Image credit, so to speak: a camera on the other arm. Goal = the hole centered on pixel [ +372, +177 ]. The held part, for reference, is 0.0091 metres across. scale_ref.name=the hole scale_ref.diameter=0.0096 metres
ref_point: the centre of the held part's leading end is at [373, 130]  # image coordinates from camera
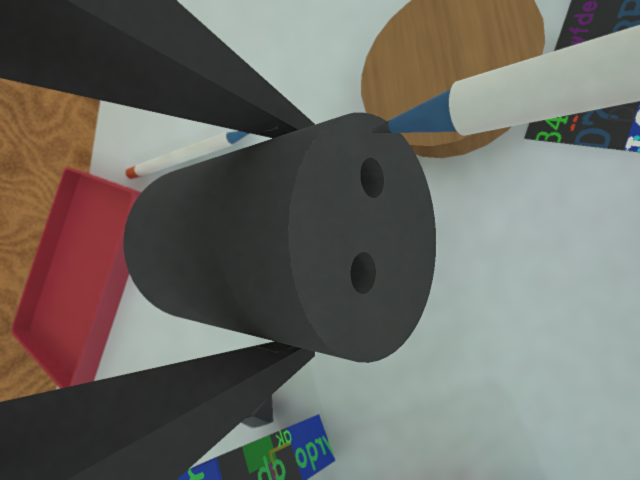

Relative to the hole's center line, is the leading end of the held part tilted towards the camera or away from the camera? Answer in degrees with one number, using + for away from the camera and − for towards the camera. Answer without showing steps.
2.5
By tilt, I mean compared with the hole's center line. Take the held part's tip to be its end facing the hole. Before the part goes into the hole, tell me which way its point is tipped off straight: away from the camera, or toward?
Away
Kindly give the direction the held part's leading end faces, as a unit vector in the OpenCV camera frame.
[-0.70, -0.01, 0.71]
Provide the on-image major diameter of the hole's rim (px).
41
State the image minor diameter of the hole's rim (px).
23
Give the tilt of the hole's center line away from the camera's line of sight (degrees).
55.3
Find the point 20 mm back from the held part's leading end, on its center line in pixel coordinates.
[467, 107]
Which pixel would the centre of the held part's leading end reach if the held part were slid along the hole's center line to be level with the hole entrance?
[348, 137]
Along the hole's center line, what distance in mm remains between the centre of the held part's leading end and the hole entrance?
6.6 mm
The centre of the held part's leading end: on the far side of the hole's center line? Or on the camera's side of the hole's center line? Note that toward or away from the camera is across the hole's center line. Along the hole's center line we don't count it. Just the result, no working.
camera's side
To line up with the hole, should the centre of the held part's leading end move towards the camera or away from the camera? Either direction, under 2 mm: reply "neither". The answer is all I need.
away
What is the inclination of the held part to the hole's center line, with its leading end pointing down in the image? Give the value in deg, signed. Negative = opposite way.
-1.0
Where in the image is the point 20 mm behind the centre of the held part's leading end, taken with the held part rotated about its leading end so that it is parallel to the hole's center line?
[469, 104]
